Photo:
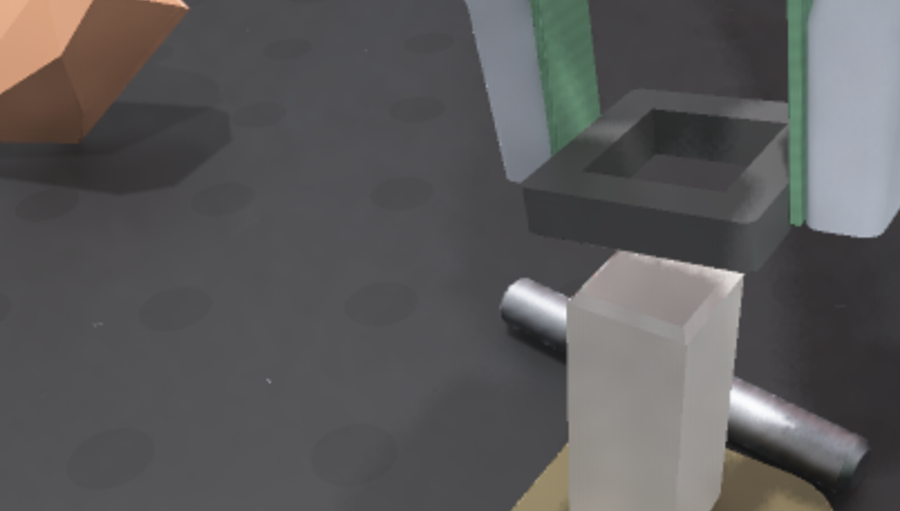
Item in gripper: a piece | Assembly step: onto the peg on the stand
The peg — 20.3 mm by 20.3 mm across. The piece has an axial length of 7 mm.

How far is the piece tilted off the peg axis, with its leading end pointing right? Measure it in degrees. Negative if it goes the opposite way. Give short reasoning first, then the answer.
Leading end at (688, 194)
10 mm back along its center line: (684, 129)
If it were straight, that would be at (692, 130)
The difference has a component of 8.8 px left
At about 7.54 px/mm, that's 8.8 / 7.54 = 1.2 mm
Its upper end leans asin(1.2 / 10) = 7° that way, so its leading end points right
Final answer: 7

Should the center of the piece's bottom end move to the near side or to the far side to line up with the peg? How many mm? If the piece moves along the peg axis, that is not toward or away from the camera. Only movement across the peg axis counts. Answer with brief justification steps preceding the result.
Leading end at (688, 194), peg at (656, 280)
Gap along the axis ≈ 18.3 mm
Pushed straight on, it lands at (681, 299)
Its miss has a component of 17.6 px to the near side
Scale that way ≈ 3.9 px/mm
Offset = 17.6 / 3.9 = 4.5 mm
Final answer: 4.5 mm to the far side

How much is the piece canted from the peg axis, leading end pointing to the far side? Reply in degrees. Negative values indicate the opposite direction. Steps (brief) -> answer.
Leading end at (688, 194)
10 mm back along its center line: (684, 129)
If it were straight, that would be at (692, 130)
The difference has a component of 2.0 px to the far side
At about 3.54 px/mm, that's 2.0 / 3.54 = 0.6 mm
Its upper end leans asin(0.6 / 10) = 3° that way, so its leading end points to the near side
Final answer: -3
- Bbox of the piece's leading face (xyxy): [524, 131, 849, 277]
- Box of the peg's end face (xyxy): [580, 238, 731, 327]
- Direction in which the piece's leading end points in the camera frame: [0.16, 0.83, 0.54]
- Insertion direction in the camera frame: [0.06, 0.79, 0.60]
